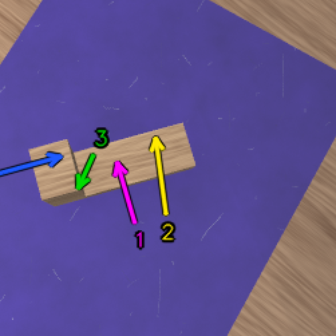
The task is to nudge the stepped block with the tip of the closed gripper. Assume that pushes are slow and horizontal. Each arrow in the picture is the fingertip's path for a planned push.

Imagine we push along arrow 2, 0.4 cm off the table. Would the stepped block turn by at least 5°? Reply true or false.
true
